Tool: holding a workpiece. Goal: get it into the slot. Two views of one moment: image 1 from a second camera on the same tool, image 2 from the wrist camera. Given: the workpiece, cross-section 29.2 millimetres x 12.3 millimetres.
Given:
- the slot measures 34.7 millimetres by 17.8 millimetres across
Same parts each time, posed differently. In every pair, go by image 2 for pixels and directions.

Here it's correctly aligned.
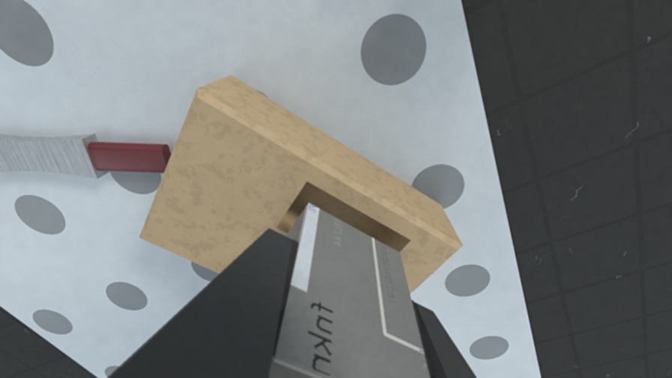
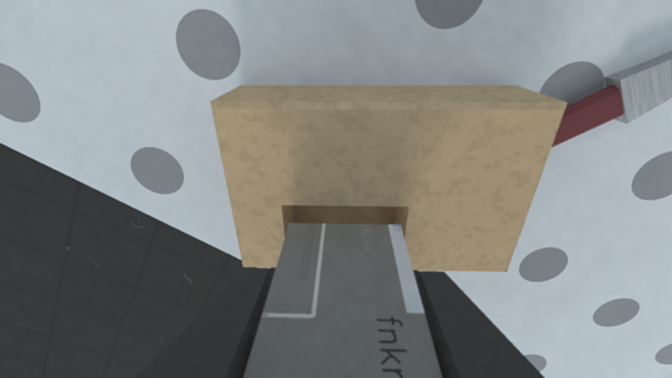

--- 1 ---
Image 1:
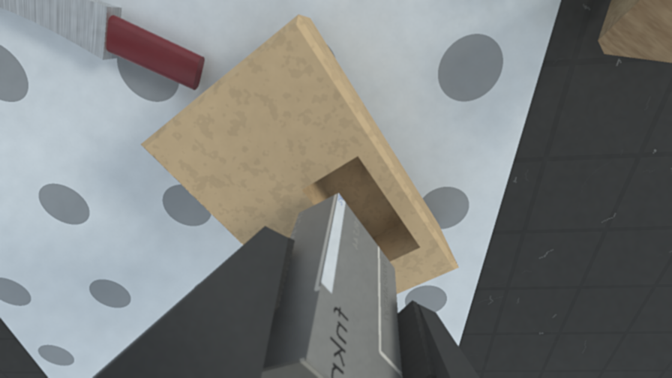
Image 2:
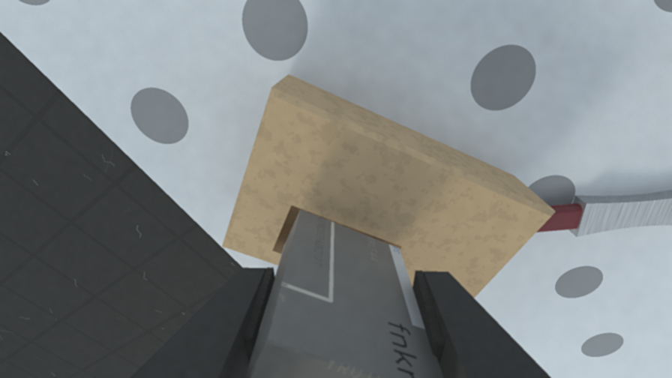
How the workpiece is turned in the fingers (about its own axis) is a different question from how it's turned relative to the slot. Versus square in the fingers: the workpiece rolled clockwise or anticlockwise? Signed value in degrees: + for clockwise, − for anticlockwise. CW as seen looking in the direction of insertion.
24
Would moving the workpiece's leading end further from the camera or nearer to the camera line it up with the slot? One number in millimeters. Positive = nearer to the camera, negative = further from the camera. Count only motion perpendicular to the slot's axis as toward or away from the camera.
-5
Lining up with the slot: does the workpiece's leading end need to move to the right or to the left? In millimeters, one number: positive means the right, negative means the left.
-2
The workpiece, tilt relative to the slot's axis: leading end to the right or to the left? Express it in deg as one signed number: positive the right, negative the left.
-2

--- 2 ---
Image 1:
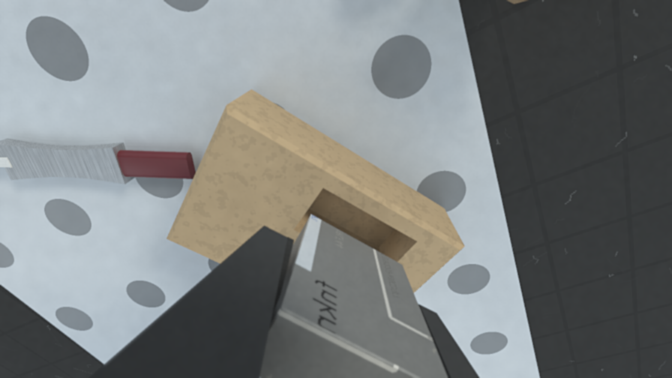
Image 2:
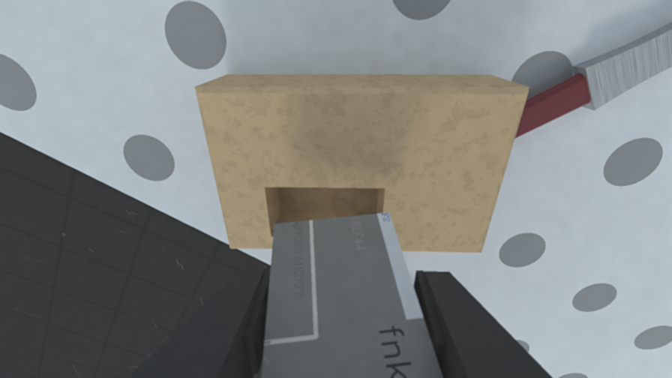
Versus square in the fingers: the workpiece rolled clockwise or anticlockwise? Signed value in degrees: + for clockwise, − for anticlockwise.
-2
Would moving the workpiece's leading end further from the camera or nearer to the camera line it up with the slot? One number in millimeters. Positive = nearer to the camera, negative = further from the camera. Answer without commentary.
-1
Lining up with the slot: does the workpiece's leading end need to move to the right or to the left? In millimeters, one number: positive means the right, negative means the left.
-3
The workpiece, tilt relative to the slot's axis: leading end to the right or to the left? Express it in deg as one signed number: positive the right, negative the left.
-8

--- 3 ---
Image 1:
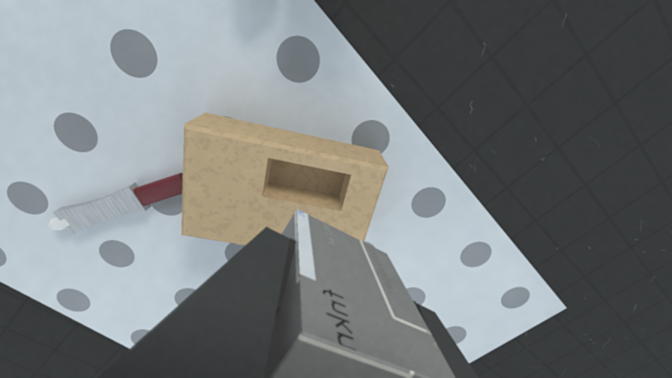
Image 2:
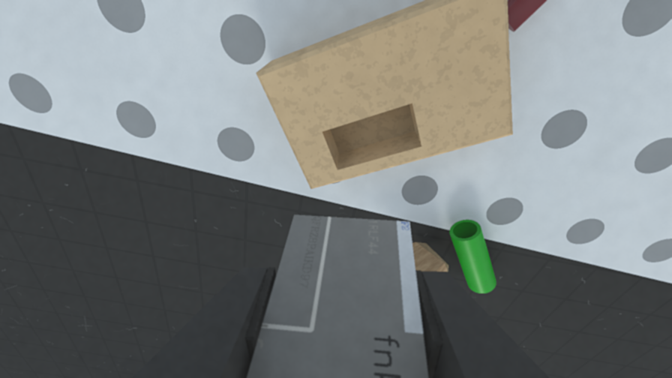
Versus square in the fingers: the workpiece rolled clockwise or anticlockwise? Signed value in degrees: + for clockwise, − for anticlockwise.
0
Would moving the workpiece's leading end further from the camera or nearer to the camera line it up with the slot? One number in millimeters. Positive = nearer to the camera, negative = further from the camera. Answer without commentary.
6
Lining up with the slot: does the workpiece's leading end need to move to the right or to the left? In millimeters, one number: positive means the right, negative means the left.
8
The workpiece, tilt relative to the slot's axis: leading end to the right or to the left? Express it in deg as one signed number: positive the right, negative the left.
3
